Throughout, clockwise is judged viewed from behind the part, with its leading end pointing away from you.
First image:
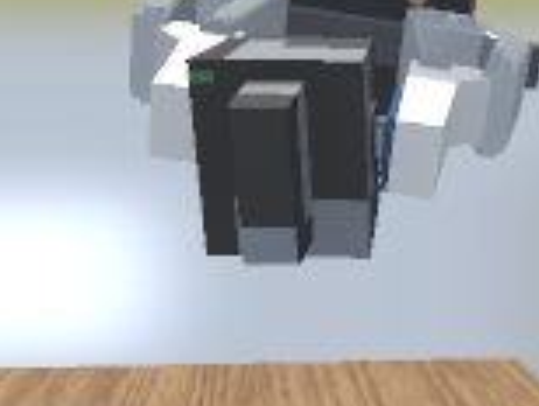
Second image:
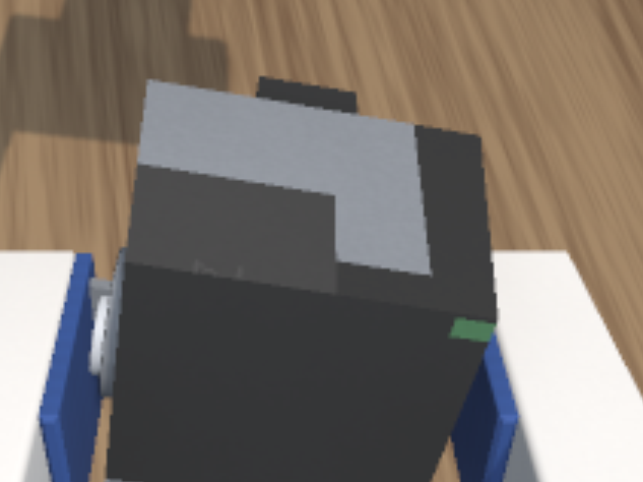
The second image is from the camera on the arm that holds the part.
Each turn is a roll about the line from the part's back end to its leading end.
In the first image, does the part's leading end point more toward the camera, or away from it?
Toward
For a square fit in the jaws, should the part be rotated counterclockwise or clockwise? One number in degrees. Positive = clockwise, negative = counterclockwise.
-9
